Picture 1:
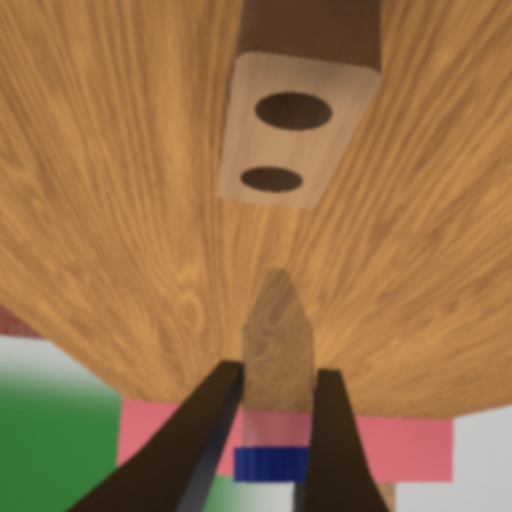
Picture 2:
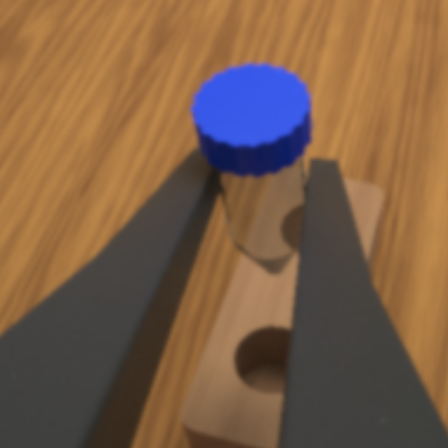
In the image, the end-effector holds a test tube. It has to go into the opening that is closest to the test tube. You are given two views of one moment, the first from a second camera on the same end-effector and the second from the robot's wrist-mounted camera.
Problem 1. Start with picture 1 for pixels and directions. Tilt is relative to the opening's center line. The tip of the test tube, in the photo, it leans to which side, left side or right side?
left
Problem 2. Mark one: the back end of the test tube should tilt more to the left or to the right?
left
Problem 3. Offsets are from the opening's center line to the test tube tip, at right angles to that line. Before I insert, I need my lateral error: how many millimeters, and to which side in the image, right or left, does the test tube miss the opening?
1.3 mm, left
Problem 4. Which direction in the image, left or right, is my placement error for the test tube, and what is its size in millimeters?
Left, 1.3 mm
